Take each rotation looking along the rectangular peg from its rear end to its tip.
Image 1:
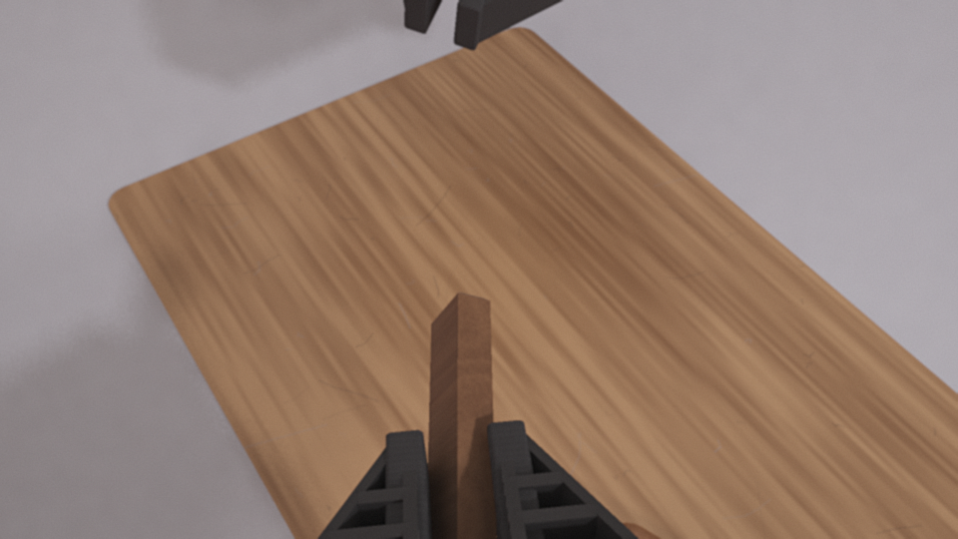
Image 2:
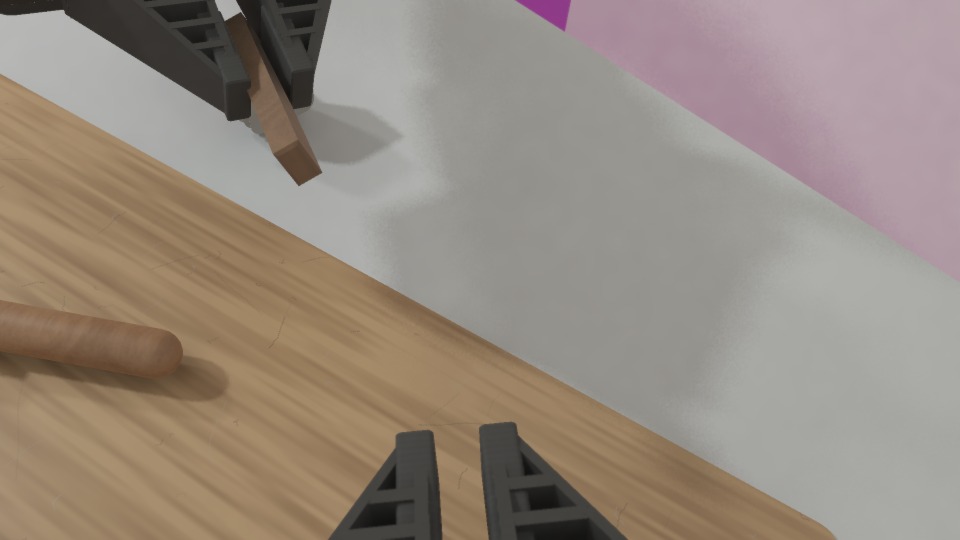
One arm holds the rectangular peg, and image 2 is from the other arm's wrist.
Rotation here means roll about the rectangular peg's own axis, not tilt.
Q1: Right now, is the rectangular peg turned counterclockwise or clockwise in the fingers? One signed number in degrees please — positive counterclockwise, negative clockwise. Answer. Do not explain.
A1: -27

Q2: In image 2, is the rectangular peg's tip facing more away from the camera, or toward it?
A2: Toward
